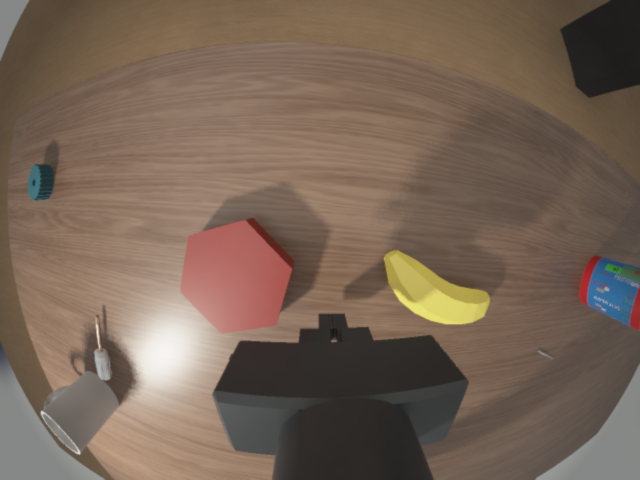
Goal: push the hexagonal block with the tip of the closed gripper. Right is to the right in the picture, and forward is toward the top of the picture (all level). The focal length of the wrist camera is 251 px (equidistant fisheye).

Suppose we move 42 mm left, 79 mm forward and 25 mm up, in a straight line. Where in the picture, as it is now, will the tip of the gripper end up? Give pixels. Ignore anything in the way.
(262, 212)

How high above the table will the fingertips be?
40 mm

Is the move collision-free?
Yes.

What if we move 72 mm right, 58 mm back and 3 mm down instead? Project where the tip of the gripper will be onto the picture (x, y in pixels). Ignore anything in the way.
(410, 369)

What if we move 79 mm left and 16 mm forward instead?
(224, 297)

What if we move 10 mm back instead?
(331, 330)

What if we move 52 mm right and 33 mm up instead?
(413, 337)

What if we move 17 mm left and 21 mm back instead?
(308, 343)

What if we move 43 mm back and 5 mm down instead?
(330, 361)

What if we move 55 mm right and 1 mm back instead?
(403, 317)
